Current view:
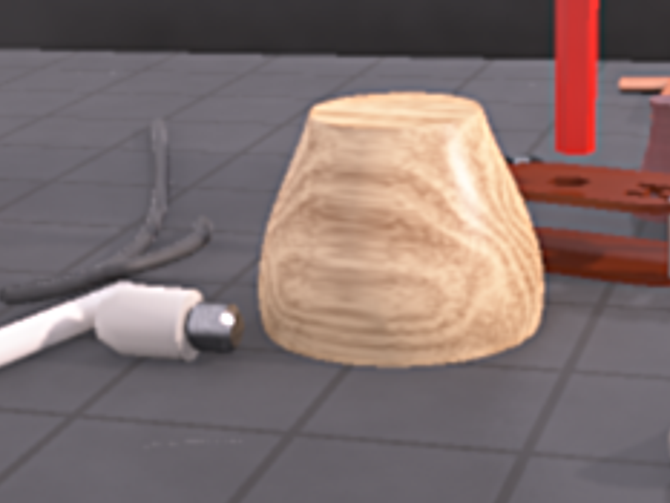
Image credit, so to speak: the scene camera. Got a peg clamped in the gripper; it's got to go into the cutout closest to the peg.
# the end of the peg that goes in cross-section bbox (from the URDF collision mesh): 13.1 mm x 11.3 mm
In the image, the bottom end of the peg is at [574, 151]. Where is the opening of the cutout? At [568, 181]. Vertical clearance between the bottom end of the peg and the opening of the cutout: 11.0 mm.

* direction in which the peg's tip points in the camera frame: [0.01, 0.98, 0.18]
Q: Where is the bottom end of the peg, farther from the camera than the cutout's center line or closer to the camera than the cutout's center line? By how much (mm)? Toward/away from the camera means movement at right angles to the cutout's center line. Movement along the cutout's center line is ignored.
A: Unclear from this view: somewhere between 7 mm closer and 10 mm farther. I'd look again from closer, or from another side.
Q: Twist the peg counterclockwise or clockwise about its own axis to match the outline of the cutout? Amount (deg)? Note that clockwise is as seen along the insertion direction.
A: Unclear from this view: probably between 27° clockwise and 6° counterclockwise. I'd look again from closer, or from another side.
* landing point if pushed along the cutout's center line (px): [575, 184]
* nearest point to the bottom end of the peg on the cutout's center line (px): [568, 149]
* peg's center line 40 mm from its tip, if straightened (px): [573, 29]
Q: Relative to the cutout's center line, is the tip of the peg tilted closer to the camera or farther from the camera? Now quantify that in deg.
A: closer, 1°
